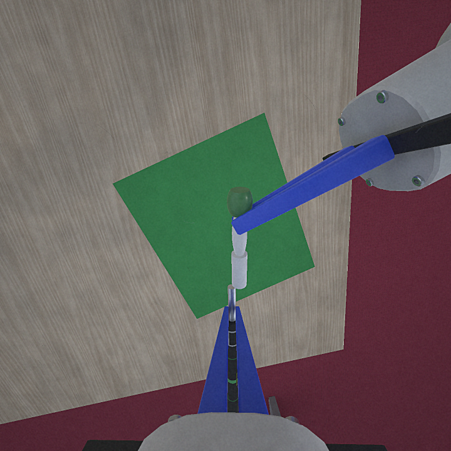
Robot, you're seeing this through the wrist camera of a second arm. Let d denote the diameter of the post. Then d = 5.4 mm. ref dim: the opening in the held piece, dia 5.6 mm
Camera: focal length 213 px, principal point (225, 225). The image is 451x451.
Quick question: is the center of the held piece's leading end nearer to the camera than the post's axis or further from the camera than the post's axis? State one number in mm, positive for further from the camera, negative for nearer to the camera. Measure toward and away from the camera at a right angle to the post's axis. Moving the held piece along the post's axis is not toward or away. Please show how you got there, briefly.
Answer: Leading end at (239, 284), post at (231, 286)
Gap along the axis ≈ 3.2 mm
Pushed straight on, it lands at (239, 288)
Its miss has a component of 1.3 px nearer to the camera
Scale that way ≈ 0.92 px/mm
Offset = 1.3 / 0.92 = 1.4 mm
=> -1.4
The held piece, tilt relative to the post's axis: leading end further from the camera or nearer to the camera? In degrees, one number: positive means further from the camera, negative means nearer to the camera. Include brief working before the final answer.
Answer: Leading end at (239, 284)
50 mm back along its center line: (239, 215)
If it were straight, that would be at (239, 210)
The difference has a component of 3.7 px nearer to the camera
At about 0.51 px/mm, that's 3.7 / 0.51 = 7.3 mm
Its tail end leans asin(7.3 / 50) = 8° that way, so its leading end points further from the camera
=> +8
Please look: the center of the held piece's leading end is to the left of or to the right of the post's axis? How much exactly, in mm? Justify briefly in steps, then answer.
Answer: Leading end at (239, 284), post at (231, 286)
Gap along the axis ≈ 3.2 mm
Pushed straight on, it lands at (239, 288)
Its miss has a component of 7.5 px to the right
Scale that way ≈ 1.51 px/mm
Offset = 7.5 / 1.51 = 5.0 mm
=> right, 5.0 mm
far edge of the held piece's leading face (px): (239, 278)
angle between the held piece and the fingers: 62°
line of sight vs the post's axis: 54°
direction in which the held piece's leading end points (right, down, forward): [0.03, 0.88, 0.47]
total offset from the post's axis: 5.2 mm
